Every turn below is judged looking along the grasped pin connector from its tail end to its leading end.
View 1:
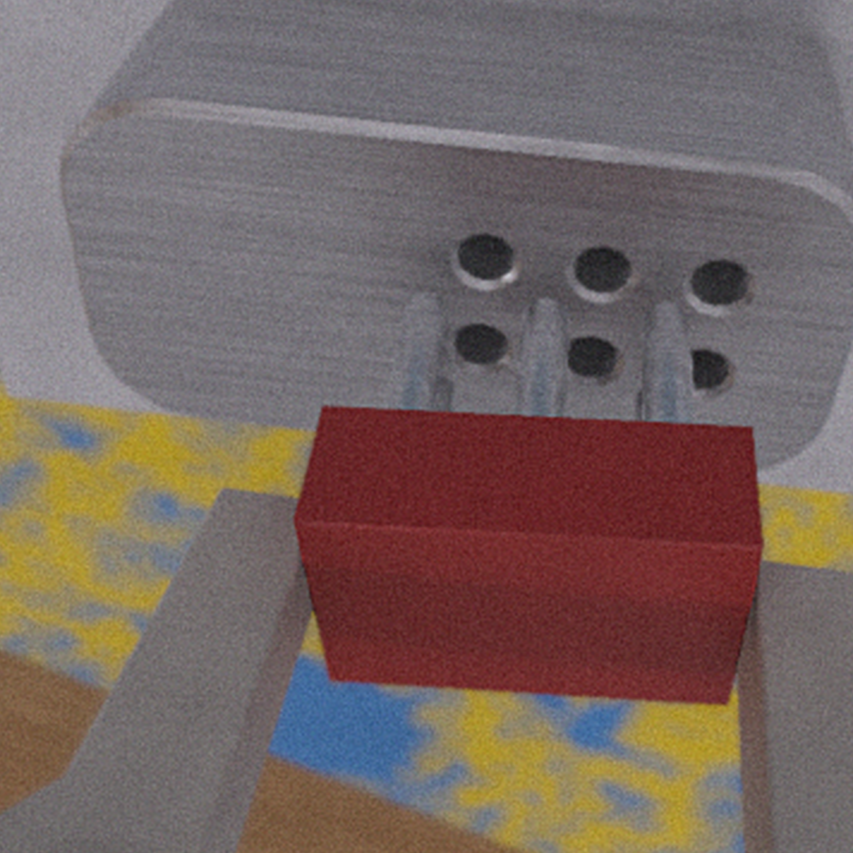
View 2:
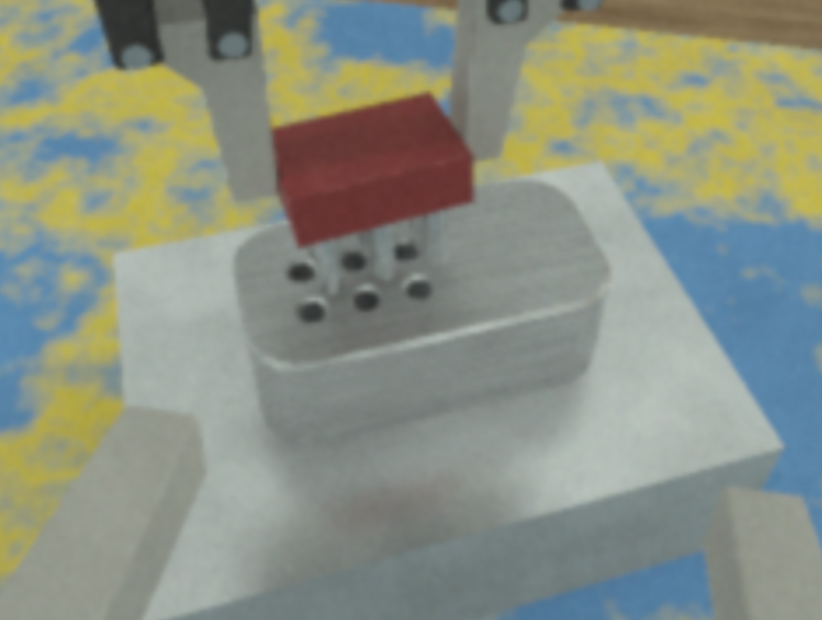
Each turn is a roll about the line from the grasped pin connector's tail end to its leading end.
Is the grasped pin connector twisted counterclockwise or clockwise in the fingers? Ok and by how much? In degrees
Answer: Counterclockwise, 3°
